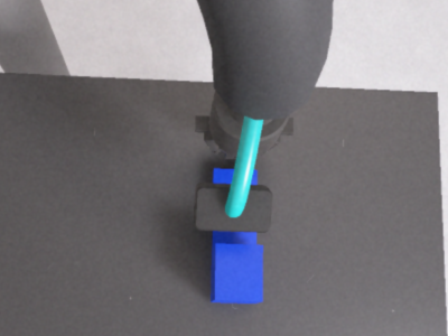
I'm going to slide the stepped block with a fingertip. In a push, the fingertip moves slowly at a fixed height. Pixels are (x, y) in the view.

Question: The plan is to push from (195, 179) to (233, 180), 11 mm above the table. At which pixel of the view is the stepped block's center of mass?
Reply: (235, 255)

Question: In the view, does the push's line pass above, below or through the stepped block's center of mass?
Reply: Above it

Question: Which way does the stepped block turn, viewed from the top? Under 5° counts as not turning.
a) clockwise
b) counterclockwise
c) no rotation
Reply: a
